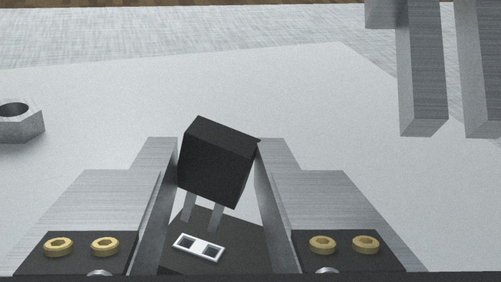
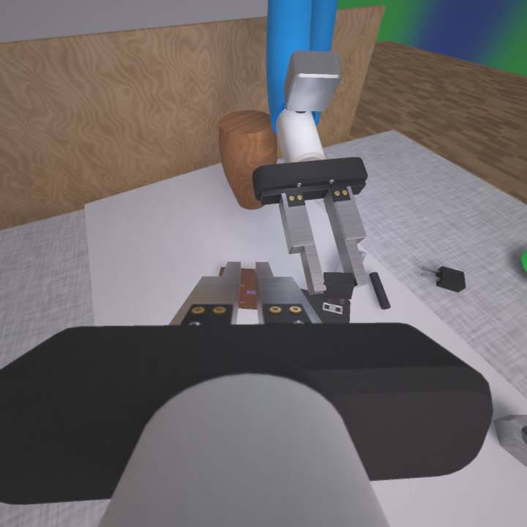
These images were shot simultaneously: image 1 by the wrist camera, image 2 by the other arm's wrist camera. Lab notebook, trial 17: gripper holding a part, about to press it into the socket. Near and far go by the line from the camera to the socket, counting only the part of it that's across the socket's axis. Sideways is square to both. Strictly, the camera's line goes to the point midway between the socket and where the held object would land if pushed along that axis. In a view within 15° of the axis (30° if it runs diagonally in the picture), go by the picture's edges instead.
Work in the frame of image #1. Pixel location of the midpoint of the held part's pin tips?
[199, 223]
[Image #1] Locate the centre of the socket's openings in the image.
[198, 246]
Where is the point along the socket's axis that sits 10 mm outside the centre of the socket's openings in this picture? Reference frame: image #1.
[199, 229]
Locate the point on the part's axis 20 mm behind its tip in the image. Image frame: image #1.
[208, 188]
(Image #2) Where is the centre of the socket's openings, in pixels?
[332, 307]
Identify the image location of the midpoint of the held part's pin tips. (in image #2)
[335, 302]
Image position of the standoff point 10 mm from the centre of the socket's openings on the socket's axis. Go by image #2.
[334, 303]
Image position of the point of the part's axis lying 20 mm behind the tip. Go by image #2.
[336, 293]
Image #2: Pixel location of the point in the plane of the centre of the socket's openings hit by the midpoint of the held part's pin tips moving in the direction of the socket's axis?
[332, 307]
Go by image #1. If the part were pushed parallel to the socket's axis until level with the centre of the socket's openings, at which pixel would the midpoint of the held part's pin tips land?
[198, 246]
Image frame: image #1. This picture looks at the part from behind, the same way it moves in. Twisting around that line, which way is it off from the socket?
Counterclockwise.
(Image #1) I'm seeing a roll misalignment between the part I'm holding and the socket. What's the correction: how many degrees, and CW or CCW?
5.8° CW
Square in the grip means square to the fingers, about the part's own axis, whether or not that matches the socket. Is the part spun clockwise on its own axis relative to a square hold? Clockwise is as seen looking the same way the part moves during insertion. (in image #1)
Yes
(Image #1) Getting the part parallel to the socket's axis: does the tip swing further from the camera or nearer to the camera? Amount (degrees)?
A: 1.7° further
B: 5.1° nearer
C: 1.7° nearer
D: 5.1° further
B
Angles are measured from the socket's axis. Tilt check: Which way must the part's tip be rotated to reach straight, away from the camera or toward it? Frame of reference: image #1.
The tip must be rotated 5.1° toward the camera.
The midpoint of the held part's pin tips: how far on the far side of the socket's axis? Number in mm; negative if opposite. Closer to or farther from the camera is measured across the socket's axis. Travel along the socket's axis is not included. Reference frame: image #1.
0.0
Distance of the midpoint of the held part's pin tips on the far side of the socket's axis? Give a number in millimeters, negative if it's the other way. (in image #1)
0.0
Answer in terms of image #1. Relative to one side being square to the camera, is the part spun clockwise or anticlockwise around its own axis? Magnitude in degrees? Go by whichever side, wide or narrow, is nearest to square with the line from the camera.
10.2° clockwise
